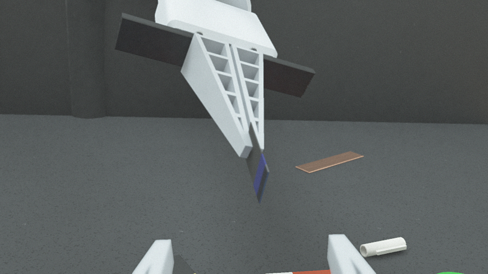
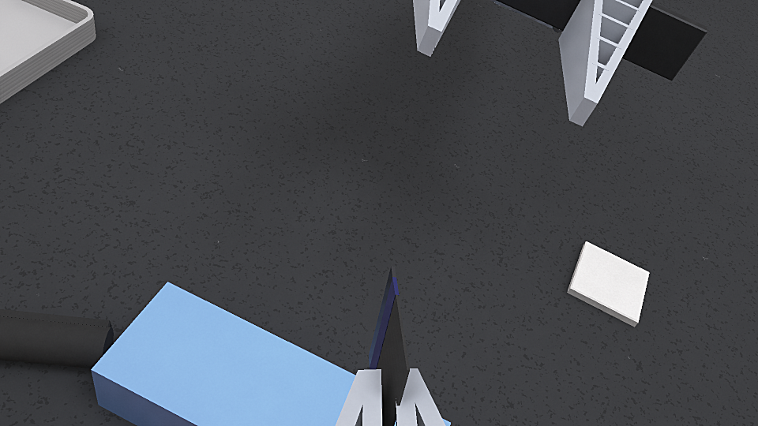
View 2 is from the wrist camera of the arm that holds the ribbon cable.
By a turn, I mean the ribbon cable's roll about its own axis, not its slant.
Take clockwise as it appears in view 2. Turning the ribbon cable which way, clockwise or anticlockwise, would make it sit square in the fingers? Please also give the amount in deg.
anticlockwise, 14 degrees

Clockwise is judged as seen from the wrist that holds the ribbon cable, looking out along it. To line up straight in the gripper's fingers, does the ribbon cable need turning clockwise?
no

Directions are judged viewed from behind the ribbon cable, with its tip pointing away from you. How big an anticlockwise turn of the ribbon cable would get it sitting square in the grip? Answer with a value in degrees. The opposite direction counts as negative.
+14
